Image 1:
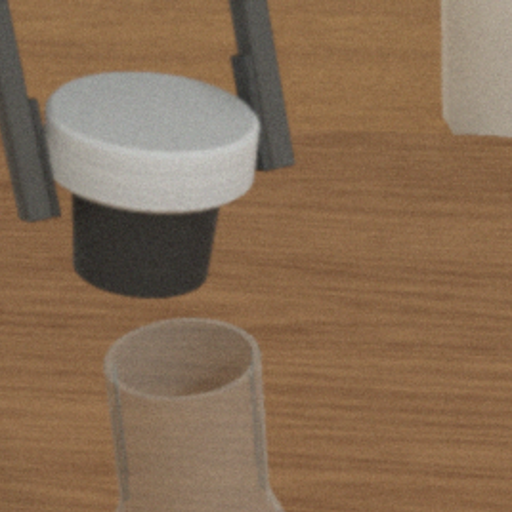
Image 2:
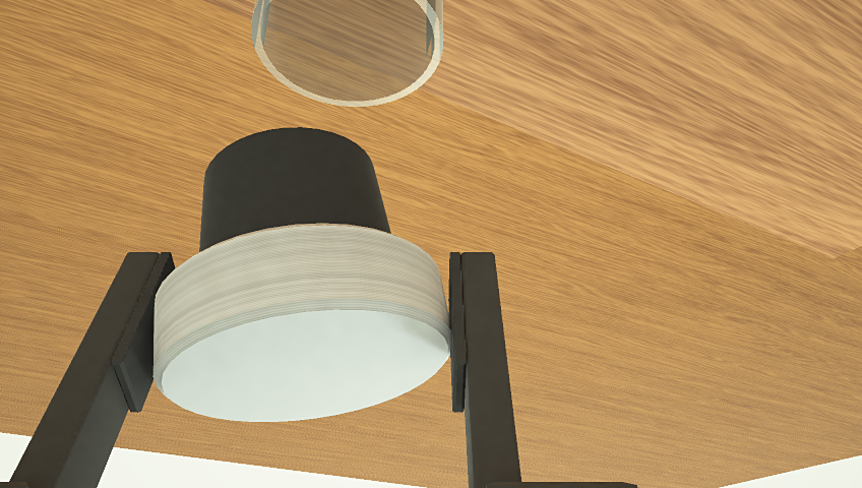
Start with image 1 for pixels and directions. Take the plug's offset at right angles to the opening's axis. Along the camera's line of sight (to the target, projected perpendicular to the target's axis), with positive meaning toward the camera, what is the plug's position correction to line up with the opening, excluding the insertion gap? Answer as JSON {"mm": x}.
{"mm": -7.0}
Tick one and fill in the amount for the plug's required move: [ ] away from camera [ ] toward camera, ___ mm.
Away from camera, 7.0 mm
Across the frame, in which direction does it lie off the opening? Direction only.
left
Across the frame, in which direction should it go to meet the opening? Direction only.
right
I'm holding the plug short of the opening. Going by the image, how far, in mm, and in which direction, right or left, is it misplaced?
6.6 mm, left
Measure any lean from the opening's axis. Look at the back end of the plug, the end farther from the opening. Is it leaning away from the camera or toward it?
Away
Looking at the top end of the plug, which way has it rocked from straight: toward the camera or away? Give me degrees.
Away from the camera, 2.9°
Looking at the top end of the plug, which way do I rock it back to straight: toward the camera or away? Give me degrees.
Toward the camera, 2.9°
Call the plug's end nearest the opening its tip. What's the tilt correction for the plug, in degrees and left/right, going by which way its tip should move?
9.5° right
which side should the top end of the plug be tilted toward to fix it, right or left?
left
